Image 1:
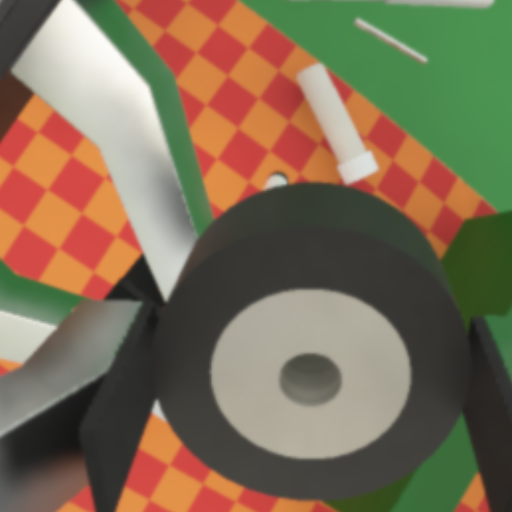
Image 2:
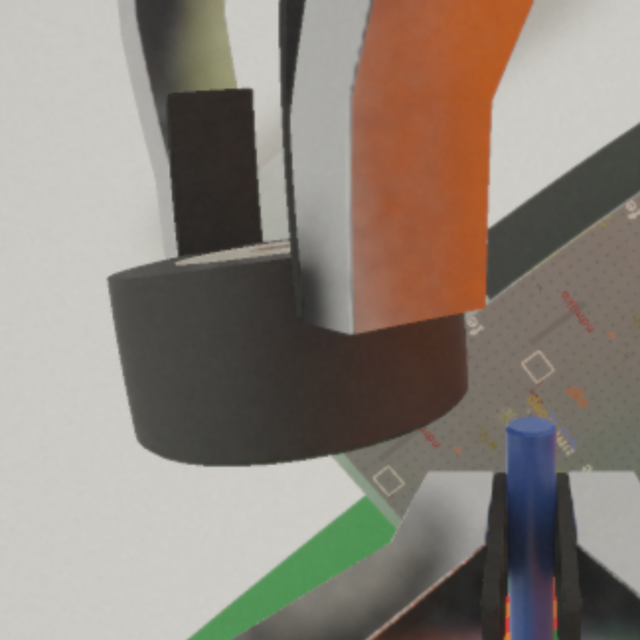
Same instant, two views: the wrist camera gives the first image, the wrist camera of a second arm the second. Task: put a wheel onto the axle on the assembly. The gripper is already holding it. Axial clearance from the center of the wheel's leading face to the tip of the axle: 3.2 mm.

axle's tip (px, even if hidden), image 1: (200, 405)
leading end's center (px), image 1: (313, 312)
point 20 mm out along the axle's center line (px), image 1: (177, 477)
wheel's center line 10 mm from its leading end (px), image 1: (311, 343)
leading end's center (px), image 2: (301, 402)
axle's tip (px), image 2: (530, 424)
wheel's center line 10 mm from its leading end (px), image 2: (291, 325)
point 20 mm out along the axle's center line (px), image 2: (530, 261)
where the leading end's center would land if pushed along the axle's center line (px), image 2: (304, 426)
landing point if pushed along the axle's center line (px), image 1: (314, 303)
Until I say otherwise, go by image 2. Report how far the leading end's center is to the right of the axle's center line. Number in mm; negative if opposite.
-28.4
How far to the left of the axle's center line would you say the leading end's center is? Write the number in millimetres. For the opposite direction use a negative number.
+28.4
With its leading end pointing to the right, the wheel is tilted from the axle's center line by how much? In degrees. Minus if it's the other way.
+1.0
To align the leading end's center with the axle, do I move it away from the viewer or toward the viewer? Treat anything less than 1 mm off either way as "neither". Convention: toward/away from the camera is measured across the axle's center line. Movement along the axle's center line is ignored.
toward
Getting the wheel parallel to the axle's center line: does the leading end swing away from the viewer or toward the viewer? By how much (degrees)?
1.5 deg away
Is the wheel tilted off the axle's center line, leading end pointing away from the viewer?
no
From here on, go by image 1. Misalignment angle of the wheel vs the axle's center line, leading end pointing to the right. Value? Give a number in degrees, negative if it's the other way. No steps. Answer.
-1.8
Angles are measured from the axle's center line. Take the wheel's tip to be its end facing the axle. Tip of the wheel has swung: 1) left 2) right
1
